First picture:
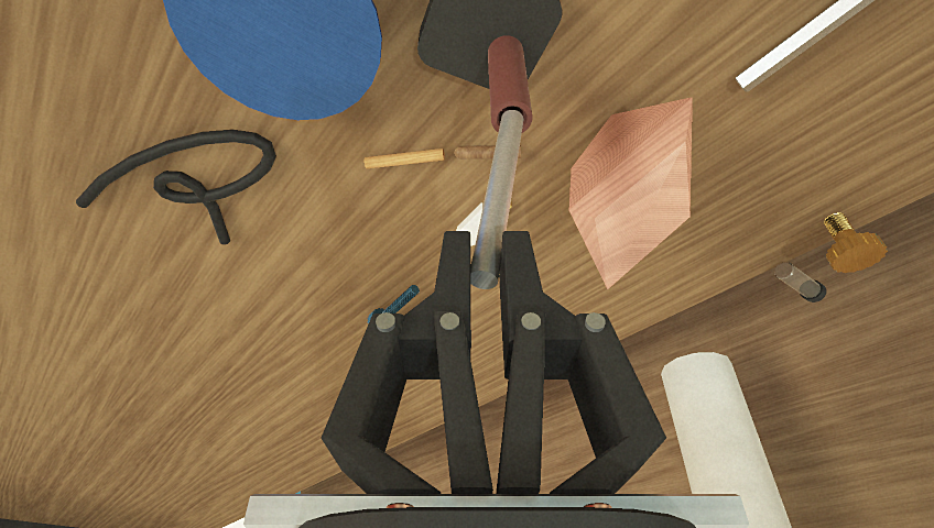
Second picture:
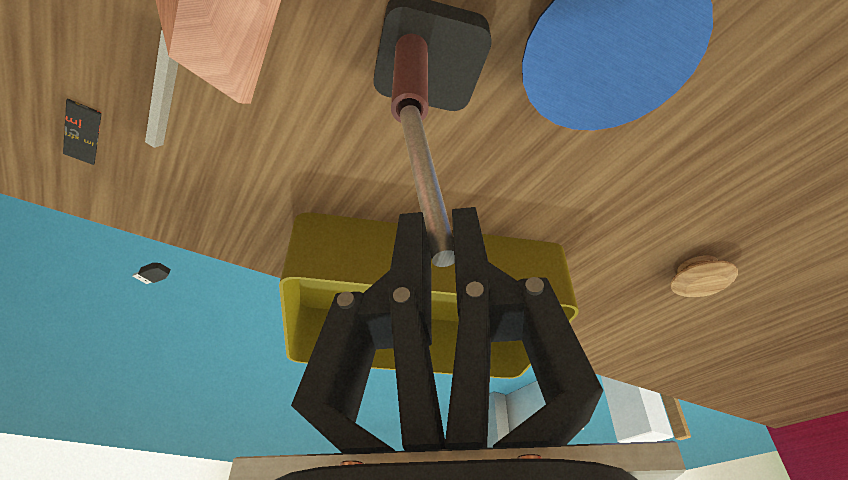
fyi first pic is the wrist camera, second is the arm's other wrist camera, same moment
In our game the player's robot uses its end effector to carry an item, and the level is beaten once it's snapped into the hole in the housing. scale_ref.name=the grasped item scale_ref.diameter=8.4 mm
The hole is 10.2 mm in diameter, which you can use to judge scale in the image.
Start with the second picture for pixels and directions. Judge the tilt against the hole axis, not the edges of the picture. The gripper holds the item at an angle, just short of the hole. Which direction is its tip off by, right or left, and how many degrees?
Left, 9 degrees
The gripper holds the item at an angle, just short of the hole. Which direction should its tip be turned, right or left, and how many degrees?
Right, 9 degrees
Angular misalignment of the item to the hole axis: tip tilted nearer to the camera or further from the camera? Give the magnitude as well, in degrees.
1° further
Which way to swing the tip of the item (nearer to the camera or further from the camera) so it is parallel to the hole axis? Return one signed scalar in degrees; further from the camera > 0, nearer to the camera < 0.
-1
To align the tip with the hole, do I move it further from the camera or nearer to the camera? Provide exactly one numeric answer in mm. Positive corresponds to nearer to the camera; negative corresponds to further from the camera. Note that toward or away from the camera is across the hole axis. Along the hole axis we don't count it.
1.0
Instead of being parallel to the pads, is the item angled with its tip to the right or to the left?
Left
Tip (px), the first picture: (512, 119)
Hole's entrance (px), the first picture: (511, 119)
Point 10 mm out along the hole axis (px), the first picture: (513, 135)
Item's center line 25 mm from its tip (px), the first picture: (504, 161)
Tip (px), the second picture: (409, 114)
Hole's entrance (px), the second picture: (409, 109)
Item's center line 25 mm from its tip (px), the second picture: (418, 151)
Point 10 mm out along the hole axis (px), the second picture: (409, 124)
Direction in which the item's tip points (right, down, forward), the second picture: [-0.16, -0.76, 0.63]
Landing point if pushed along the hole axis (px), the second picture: (409, 111)
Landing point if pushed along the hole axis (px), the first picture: (512, 116)
